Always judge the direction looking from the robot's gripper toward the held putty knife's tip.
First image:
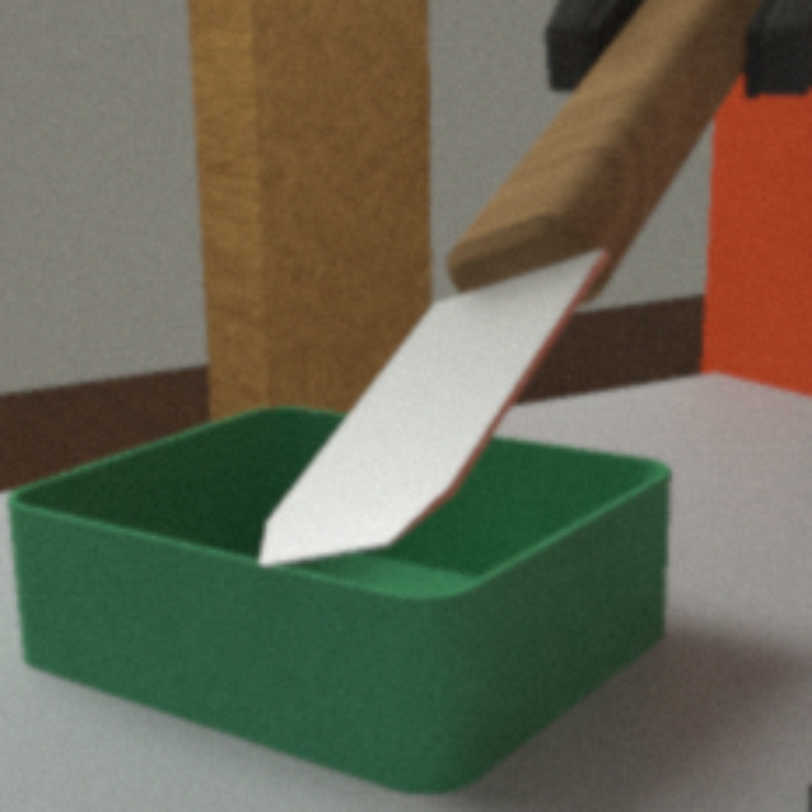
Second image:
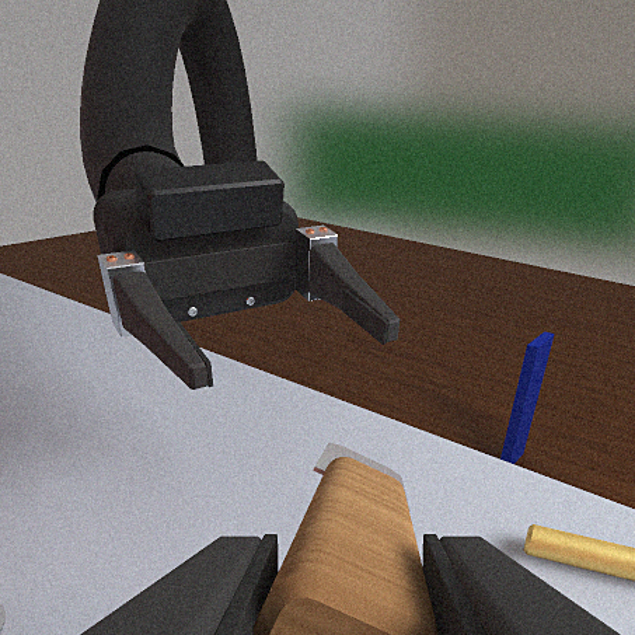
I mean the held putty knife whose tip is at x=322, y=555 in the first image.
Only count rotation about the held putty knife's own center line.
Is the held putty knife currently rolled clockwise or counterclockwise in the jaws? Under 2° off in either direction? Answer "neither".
clockwise
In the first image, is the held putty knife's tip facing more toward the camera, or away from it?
toward
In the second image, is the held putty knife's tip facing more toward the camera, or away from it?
away
